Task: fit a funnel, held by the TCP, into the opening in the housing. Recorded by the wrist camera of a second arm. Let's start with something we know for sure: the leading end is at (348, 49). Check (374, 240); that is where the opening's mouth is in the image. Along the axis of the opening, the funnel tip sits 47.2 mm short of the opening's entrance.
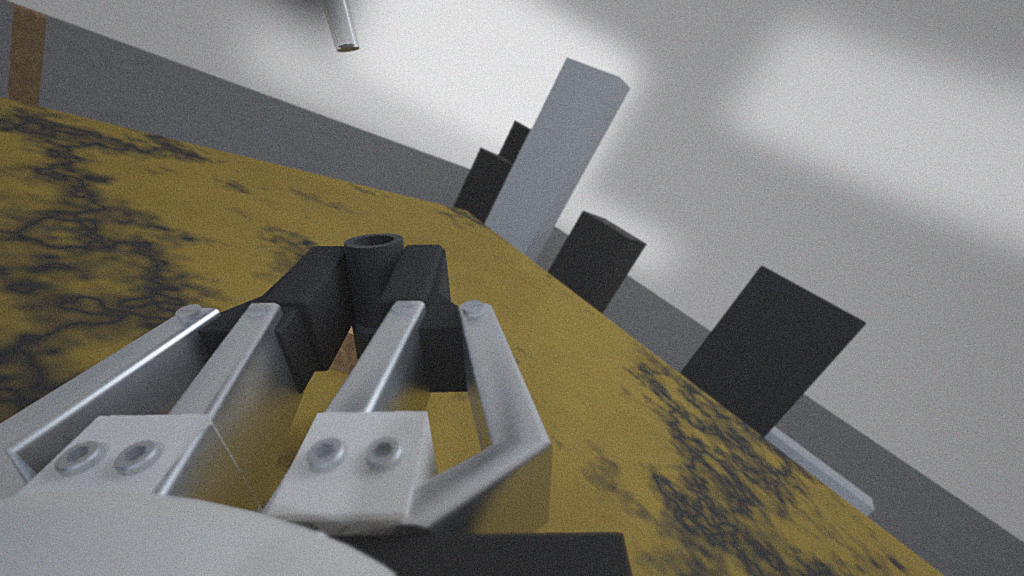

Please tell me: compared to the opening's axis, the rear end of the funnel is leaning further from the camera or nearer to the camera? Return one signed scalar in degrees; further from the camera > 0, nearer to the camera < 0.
3
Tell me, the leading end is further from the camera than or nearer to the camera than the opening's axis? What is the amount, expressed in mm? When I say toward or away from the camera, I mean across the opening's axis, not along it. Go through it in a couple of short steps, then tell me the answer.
Leading end at (348, 49), opening at (374, 240)
Gap along the axis ≈ 47.2 mm
Pushed straight in, it lands at (374, 241)
Its miss has a component of 1.0 px nearer to the camera
Scale that way ≈ 0.86 px/mm
Offset = 1.0 / 0.86 = 1.2 mm
=> 1.2 mm nearer
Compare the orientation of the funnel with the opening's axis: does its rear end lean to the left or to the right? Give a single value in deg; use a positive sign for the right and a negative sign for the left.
-8
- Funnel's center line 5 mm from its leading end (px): (341, 25)
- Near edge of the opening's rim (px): (374, 245)
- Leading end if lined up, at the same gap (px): (347, 50)
